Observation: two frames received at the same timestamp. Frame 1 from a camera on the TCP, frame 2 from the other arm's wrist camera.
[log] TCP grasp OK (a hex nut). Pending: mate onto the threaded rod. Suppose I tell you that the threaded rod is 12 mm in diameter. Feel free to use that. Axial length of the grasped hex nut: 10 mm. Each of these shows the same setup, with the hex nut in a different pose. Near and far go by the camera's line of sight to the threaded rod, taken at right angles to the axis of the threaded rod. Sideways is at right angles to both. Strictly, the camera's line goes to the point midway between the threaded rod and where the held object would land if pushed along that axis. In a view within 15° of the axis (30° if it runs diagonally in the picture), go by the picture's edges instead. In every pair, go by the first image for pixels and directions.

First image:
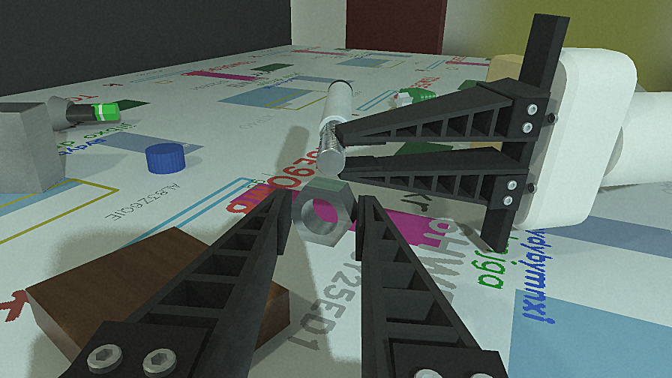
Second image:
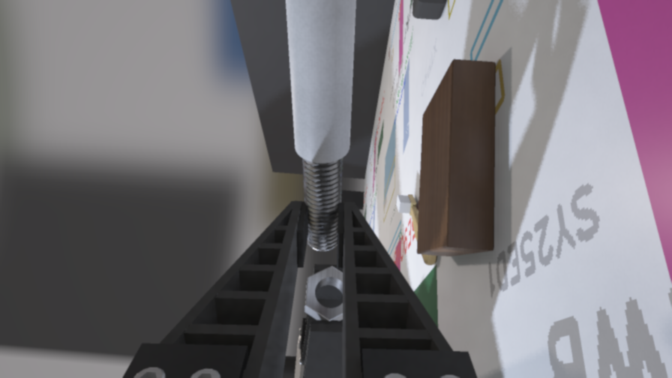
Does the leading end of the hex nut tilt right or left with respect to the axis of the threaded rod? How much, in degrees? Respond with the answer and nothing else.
Right, 16.8°

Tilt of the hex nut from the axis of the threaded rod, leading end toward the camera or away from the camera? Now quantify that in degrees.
Away, 3.9°

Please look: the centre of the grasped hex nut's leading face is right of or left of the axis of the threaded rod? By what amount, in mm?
Right, 1.8 mm
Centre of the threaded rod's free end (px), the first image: (330, 163)
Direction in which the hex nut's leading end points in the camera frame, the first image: [0.32, -0.32, 0.89]

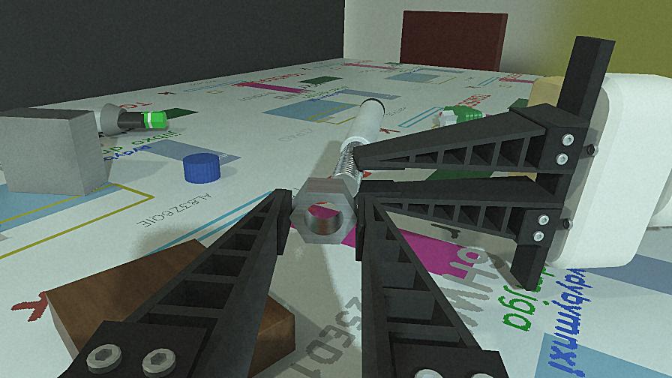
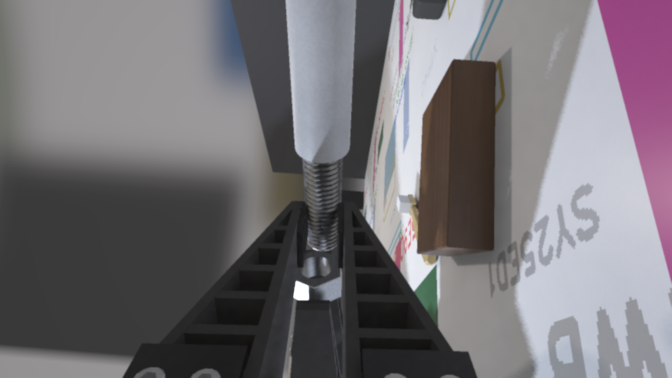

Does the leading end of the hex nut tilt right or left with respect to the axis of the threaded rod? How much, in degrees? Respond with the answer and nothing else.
Left, 11.0°

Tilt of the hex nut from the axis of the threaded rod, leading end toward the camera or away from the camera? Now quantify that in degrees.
Toward, 0.2°

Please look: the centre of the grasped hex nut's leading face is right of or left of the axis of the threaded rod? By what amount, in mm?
Left, 4.3 mm
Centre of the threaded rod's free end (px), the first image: (343, 187)
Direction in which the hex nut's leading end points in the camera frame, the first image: [-0.01, -0.47, 0.88]

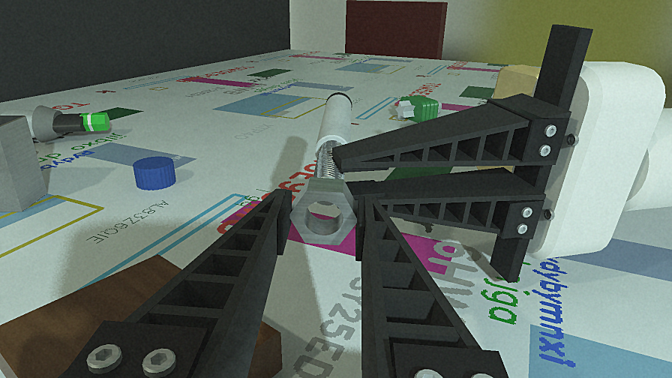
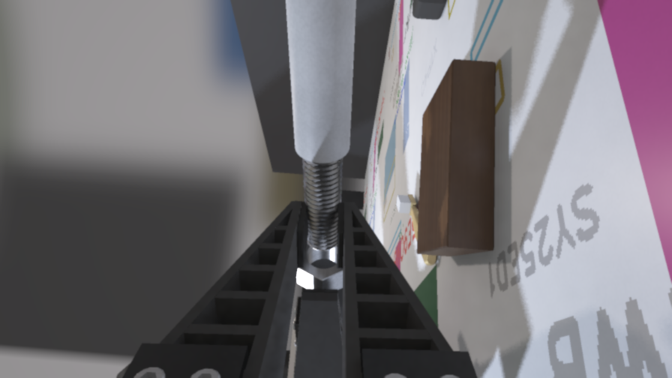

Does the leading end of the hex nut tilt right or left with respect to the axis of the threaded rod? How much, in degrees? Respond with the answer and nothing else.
0.0°

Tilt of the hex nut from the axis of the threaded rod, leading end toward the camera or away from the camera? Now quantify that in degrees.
0.0°

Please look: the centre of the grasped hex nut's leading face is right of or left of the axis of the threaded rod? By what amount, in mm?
Right, 0.1 mm
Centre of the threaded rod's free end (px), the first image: (326, 191)
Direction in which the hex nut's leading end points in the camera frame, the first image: [0.04, -0.43, 0.90]
